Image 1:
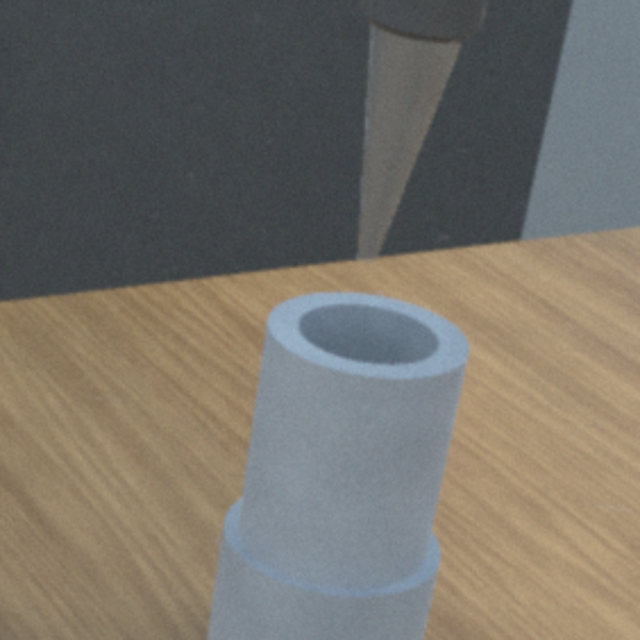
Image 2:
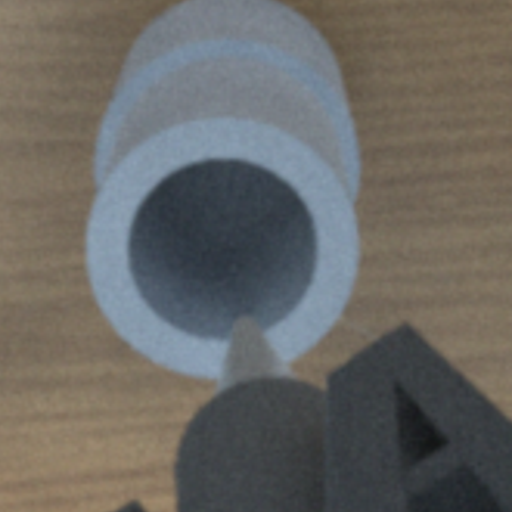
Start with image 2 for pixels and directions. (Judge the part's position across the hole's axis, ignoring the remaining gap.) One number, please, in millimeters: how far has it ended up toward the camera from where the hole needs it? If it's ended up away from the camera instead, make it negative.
-4 mm
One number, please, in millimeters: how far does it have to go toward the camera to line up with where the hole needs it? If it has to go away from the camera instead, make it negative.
+4 mm
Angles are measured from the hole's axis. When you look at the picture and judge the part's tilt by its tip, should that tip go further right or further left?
The tip should go further right.
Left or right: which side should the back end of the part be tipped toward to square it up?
Left
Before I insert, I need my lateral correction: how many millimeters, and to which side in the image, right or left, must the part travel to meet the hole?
2 mm, left
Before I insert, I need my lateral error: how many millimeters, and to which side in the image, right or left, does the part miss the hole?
2 mm, right
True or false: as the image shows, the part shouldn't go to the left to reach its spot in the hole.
False
